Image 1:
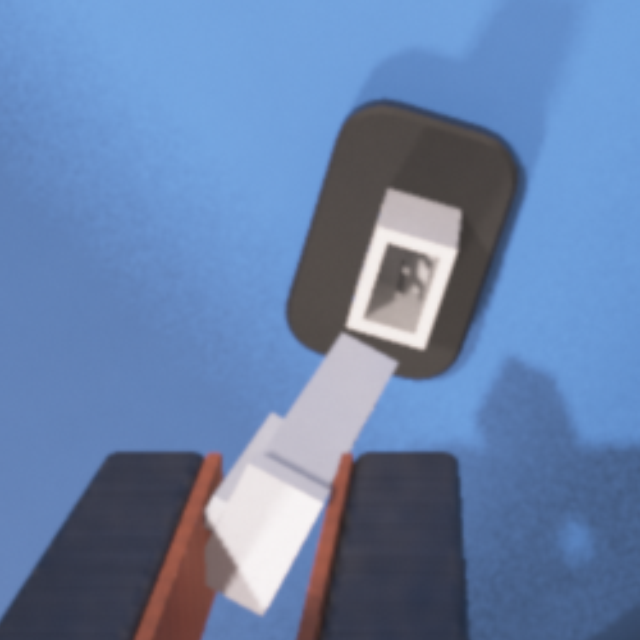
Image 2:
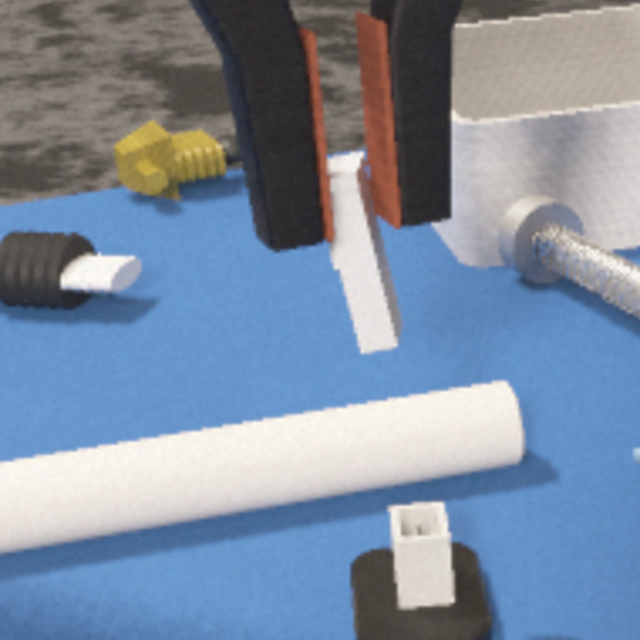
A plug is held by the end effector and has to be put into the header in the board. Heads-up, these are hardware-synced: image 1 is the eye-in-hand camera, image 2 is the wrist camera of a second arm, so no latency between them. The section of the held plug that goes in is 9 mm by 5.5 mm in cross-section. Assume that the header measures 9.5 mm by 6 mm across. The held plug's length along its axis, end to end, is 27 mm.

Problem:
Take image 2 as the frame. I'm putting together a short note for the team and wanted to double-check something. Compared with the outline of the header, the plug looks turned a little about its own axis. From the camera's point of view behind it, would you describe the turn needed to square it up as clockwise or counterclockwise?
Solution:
Counterclockwise
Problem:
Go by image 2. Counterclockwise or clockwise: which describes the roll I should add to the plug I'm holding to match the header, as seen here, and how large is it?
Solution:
Counterclockwise, 9°.
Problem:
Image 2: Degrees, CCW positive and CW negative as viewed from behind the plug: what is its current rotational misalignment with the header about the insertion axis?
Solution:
-9°
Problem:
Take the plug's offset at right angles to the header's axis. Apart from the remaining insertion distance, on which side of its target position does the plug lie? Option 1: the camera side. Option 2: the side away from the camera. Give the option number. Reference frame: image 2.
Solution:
2
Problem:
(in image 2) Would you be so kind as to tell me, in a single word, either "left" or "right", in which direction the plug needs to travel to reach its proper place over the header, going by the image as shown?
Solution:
right
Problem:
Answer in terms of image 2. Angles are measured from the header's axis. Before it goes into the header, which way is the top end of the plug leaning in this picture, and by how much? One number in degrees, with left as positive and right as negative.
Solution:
9°
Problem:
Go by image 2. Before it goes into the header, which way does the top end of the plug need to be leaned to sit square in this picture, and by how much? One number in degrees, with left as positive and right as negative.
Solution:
-9°
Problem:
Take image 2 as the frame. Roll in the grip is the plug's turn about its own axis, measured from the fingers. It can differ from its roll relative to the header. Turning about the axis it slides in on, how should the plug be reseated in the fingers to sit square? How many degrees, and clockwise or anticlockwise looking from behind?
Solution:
27 degrees anticlockwise
